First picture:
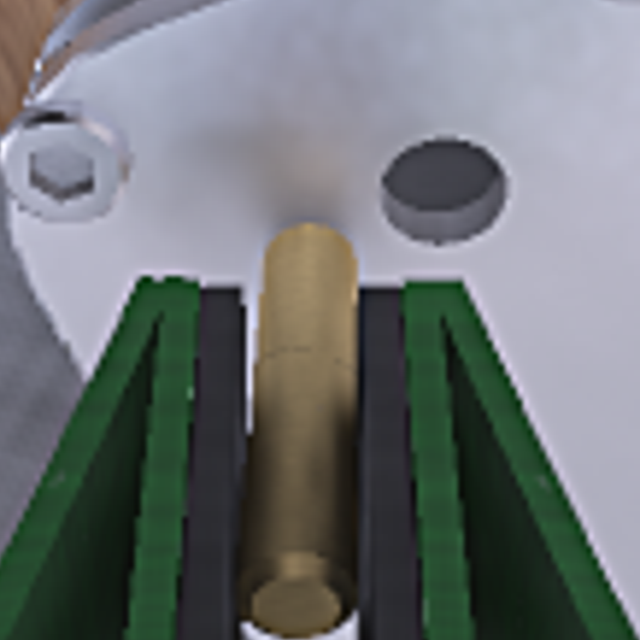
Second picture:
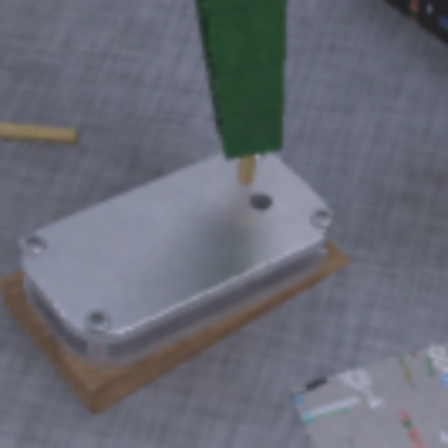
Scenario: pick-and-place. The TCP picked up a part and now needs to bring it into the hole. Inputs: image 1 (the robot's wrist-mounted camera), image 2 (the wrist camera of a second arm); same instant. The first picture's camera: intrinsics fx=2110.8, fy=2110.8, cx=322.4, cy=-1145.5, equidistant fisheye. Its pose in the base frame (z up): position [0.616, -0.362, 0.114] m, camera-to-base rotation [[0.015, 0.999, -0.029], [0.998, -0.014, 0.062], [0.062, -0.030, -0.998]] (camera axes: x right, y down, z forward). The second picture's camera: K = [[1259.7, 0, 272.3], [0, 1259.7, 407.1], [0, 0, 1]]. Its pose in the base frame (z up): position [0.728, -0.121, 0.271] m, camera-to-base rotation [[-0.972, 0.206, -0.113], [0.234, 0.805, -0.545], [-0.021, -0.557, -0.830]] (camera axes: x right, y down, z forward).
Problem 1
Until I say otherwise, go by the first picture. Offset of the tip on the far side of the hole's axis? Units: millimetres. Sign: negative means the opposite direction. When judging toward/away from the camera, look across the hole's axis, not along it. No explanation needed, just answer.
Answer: 2.5

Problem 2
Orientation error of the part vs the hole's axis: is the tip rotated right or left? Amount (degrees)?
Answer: right, 1°
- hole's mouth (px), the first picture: [443, 192]
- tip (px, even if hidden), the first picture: [310, 256]
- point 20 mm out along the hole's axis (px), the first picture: [472, 395]
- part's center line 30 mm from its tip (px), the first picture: [295, 606]
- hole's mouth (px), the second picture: [260, 201]
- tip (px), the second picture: [245, 181]
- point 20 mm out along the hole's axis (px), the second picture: [266, 143]
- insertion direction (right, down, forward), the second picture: [-0.08, 0.62, 0.78]
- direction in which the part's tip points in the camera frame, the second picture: [-0.08, 0.63, 0.77]
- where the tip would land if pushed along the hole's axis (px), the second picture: [245, 185]
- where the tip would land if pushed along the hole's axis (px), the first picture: [310, 242]
